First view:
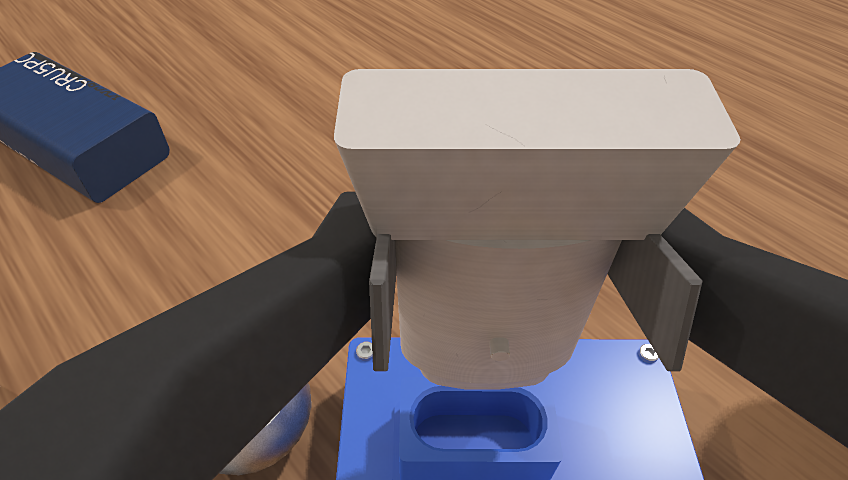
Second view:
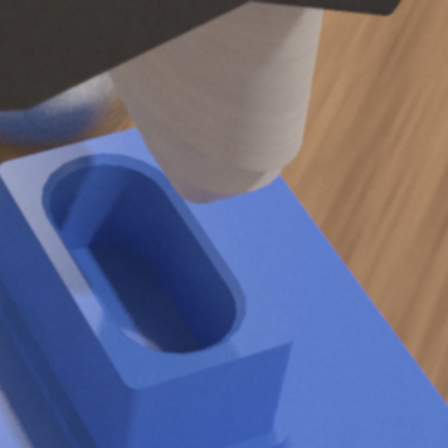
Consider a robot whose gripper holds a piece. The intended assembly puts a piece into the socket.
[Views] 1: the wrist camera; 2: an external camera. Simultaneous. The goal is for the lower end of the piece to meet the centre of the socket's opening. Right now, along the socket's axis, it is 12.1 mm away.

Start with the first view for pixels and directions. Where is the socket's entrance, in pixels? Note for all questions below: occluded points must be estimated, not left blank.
(478, 417)
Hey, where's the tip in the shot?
(481, 378)
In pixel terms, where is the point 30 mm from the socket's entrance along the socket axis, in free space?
(491, 357)
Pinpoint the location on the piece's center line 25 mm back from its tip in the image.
(491, 324)
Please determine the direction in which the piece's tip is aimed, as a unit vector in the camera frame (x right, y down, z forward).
[0.00, 0.63, 0.78]
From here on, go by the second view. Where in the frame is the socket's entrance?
(141, 249)
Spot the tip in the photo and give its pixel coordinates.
(184, 165)
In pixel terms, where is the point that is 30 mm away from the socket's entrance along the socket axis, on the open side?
(167, 56)
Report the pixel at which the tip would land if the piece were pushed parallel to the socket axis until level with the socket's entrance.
(173, 238)
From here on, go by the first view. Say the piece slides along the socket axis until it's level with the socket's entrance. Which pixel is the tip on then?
(476, 400)
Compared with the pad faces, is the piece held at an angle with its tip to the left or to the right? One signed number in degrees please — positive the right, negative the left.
0
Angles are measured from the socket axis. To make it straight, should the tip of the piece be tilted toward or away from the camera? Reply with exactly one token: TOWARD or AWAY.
TOWARD
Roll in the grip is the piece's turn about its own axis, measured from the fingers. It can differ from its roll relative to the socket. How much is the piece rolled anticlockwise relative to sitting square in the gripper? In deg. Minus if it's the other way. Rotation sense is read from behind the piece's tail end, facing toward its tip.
0
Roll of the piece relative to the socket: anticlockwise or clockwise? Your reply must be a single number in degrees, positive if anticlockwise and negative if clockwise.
0
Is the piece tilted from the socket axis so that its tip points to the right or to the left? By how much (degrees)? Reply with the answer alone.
0°
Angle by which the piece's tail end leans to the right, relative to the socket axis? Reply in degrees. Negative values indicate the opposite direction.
0
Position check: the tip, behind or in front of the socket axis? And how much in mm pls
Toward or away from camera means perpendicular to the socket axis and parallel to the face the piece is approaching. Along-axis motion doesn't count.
4.2 mm behind
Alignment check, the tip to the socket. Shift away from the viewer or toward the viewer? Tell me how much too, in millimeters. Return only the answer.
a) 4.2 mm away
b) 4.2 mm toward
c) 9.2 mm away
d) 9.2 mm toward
b
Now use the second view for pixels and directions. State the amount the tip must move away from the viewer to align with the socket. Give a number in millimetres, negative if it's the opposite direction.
-2.5
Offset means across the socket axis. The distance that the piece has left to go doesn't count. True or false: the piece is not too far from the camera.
False
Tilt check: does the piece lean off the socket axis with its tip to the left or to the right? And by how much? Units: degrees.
2° right
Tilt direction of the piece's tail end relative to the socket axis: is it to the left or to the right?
left
